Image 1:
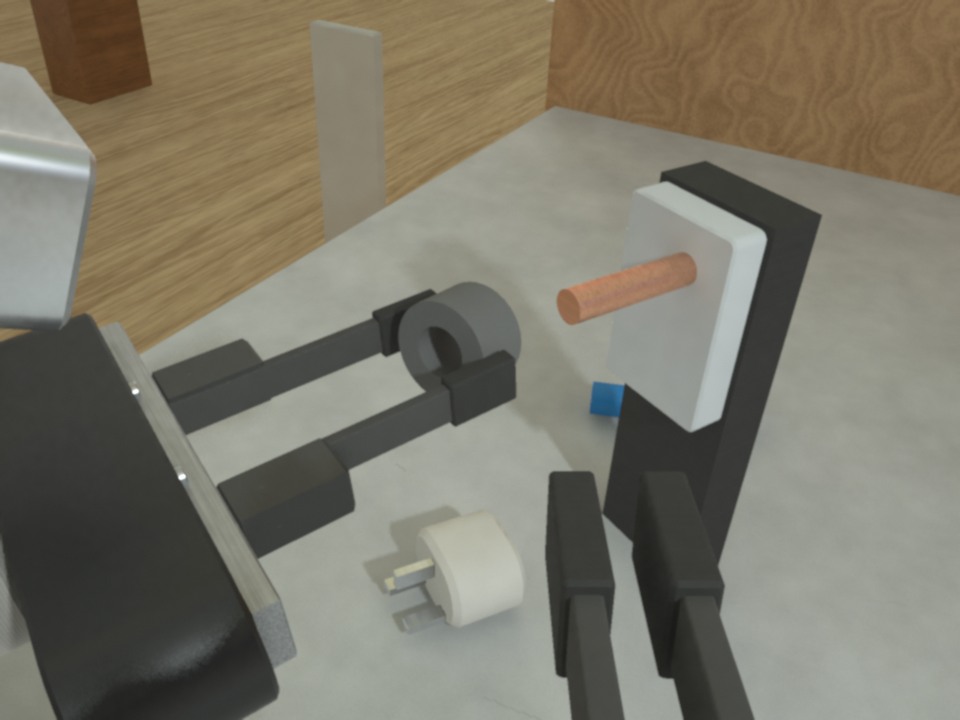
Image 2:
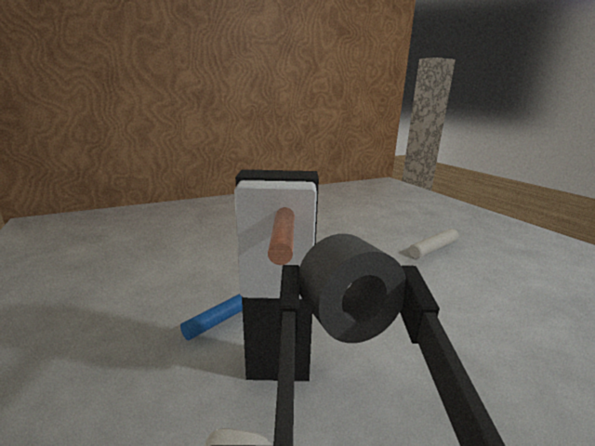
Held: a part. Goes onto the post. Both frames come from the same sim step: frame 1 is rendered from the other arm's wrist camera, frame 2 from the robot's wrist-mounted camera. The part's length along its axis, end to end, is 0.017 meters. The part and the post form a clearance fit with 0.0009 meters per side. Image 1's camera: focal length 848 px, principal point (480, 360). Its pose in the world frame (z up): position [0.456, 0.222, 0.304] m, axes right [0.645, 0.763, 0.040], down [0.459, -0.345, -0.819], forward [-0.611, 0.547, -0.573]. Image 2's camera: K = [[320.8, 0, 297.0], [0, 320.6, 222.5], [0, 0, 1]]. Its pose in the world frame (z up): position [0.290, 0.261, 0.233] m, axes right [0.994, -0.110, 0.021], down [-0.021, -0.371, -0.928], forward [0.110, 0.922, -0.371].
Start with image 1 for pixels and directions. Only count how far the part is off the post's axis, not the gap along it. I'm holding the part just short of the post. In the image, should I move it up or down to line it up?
down
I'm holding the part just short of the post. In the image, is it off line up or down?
up
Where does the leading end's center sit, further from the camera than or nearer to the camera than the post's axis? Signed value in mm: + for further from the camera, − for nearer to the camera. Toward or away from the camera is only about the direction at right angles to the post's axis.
-28.5
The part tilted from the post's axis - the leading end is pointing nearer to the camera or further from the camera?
further
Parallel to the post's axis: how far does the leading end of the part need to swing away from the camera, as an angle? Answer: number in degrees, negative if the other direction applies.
-20
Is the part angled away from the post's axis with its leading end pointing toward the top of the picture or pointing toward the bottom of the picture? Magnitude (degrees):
8° up
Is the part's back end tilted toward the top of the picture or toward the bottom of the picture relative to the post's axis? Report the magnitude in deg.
8° down
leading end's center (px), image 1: (479, 330)
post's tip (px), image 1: (568, 307)
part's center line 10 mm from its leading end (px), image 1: (456, 343)
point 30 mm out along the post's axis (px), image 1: (492, 332)
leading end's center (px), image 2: (336, 274)
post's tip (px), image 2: (280, 254)
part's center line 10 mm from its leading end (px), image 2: (352, 287)
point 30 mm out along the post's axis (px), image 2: (275, 288)
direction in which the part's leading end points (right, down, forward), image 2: [-0.34, -0.26, 0.91]
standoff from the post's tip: 49.8 mm
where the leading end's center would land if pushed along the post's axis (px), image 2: (325, 218)
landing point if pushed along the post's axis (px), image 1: (619, 285)
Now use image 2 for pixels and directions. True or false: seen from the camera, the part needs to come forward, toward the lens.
False
